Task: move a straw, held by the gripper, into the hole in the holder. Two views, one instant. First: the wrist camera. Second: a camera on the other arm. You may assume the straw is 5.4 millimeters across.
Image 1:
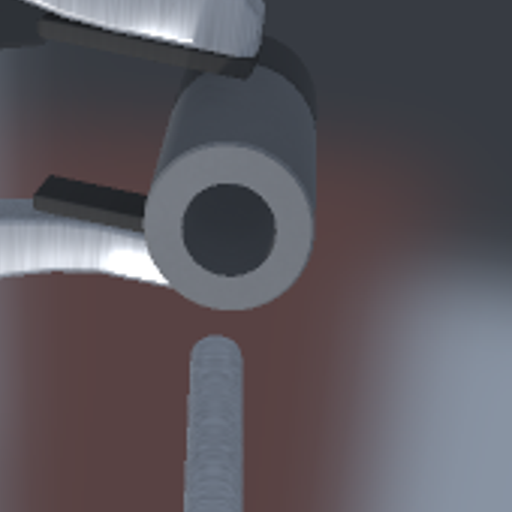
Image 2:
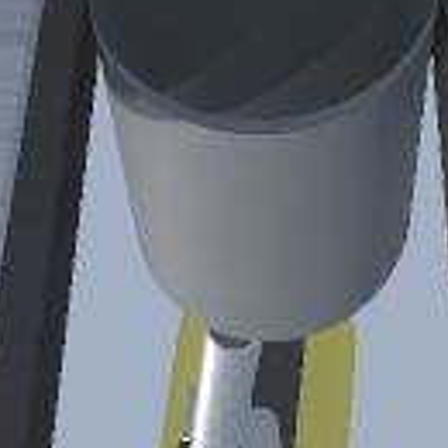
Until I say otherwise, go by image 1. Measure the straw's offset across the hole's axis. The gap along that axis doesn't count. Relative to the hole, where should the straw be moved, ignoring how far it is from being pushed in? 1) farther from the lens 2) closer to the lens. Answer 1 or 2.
2
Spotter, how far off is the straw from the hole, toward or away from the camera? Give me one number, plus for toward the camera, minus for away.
-3.8 mm
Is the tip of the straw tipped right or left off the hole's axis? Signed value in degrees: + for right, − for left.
-4
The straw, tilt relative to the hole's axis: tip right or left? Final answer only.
left
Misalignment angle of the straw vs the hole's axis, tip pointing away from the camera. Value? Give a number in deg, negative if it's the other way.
-5
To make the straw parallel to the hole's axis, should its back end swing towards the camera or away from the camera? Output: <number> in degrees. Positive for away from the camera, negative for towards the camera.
-5
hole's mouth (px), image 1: [228, 230]
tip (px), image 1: [216, 358]
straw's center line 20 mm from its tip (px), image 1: [213, 474]
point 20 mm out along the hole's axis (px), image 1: [218, 304]
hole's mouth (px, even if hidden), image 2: [273, 203]
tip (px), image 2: [235, 321]
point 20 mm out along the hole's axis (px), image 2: [277, 305]
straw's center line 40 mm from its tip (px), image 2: [216, 434]
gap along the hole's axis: 24.8 mm
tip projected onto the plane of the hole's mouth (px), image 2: [223, 196]
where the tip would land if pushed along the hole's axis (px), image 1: [229, 262]
